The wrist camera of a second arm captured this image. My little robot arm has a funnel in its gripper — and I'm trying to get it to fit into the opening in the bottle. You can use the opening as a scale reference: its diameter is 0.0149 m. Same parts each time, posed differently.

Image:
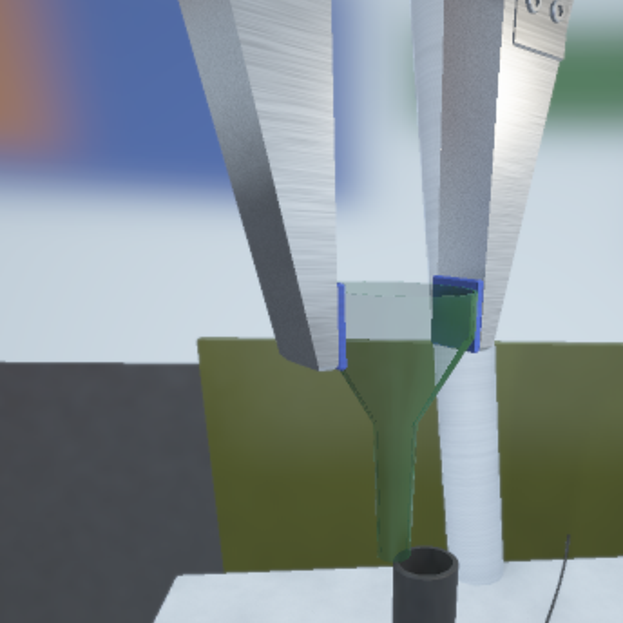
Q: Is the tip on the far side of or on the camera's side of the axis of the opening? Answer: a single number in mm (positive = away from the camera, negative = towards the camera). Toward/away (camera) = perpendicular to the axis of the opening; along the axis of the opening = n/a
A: 3.2
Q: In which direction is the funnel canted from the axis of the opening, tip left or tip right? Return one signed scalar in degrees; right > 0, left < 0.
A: 0
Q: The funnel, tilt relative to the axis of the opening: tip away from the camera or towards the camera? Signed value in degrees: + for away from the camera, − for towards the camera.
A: 0

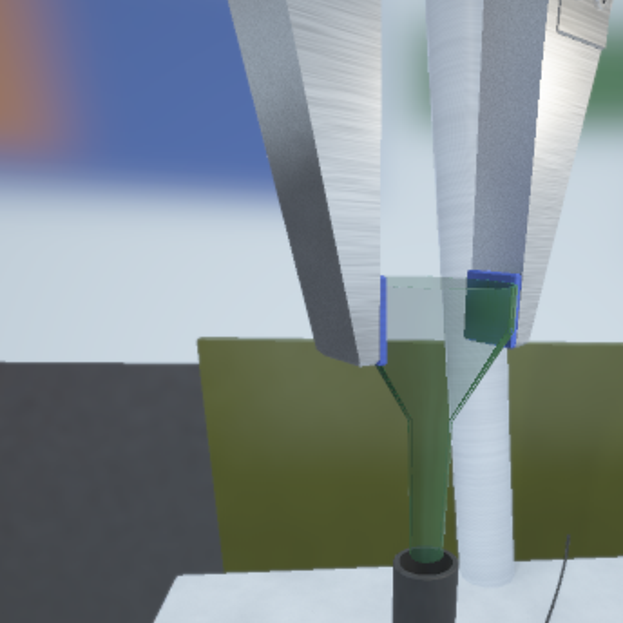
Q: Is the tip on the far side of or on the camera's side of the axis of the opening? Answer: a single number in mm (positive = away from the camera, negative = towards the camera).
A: 0.0
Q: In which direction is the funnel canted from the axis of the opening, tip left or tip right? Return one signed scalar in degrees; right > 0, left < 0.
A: 0
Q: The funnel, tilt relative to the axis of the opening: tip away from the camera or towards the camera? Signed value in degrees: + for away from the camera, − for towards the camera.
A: 0
